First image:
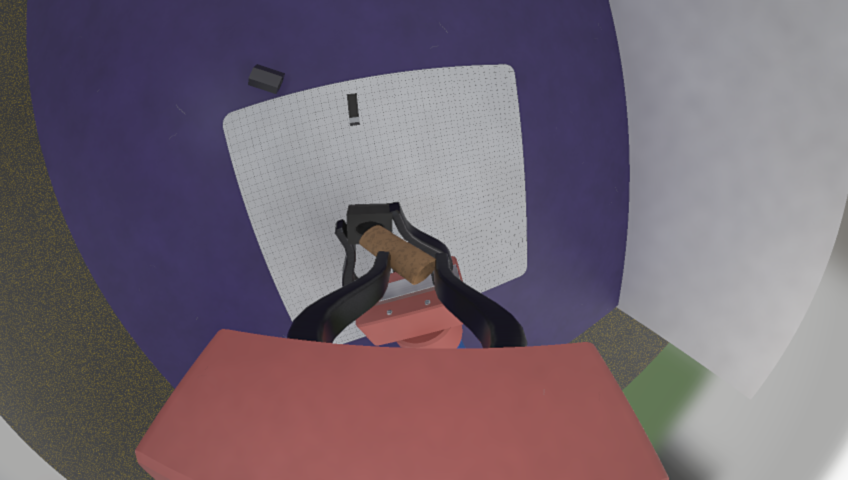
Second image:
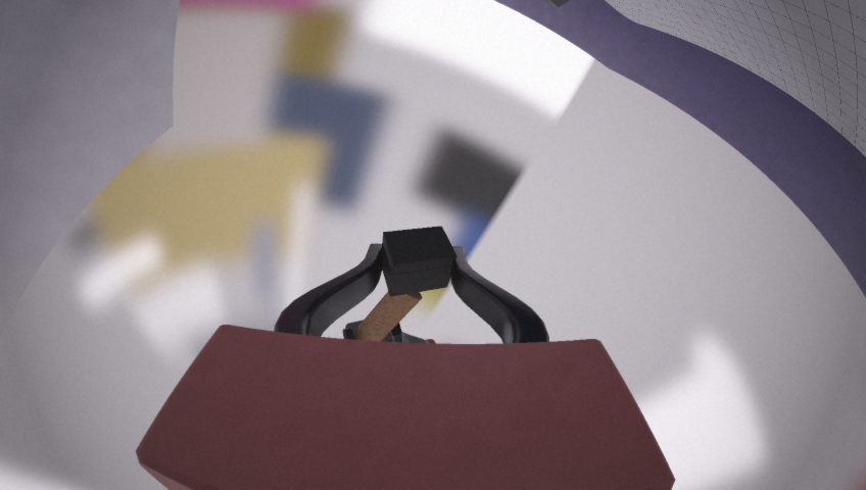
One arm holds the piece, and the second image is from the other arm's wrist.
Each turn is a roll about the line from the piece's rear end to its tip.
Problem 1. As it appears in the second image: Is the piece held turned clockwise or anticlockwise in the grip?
clockwise
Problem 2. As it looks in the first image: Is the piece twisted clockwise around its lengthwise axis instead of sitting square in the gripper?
no
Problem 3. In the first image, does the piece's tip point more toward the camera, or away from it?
away
